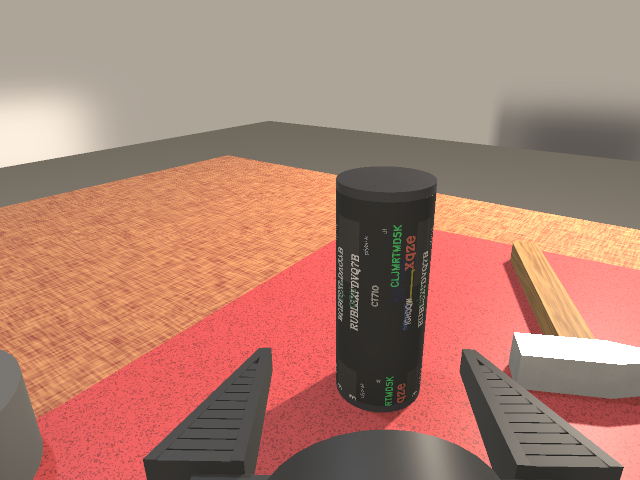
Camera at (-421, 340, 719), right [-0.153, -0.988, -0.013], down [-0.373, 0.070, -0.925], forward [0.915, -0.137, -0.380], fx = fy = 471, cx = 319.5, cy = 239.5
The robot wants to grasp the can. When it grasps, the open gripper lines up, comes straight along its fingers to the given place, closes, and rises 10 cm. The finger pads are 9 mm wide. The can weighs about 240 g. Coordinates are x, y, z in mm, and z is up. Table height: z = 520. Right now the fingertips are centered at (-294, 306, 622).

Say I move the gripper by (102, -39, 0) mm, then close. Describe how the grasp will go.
It's held firmly, and lifts cleanly.

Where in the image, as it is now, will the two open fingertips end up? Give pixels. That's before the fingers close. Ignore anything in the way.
(332, 239) and (448, 239)

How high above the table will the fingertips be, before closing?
101 mm
